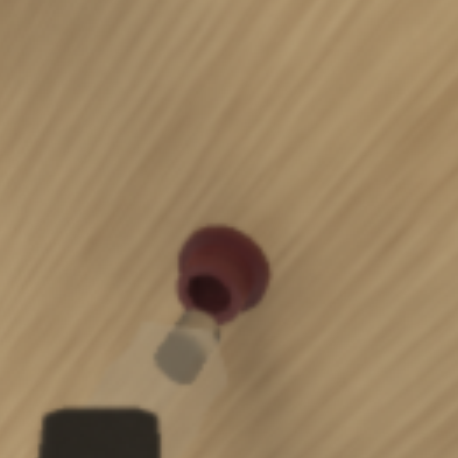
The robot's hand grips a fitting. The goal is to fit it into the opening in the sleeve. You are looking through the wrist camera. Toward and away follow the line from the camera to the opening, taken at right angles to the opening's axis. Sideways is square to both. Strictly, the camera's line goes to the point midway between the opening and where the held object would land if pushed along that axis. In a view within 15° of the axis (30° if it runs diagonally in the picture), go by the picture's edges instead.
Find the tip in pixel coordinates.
(200, 327)
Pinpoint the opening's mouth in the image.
(208, 295)
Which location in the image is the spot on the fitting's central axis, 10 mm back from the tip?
(167, 377)
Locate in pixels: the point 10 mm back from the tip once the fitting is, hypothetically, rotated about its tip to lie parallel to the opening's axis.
(174, 372)
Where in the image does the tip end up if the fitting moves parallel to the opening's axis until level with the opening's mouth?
(217, 298)
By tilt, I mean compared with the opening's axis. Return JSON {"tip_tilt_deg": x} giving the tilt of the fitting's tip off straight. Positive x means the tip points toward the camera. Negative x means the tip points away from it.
{"tip_tilt_deg": 9.0}
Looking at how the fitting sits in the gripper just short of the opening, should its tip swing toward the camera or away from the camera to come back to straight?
Its tip should swing 9.0° away from the camera.
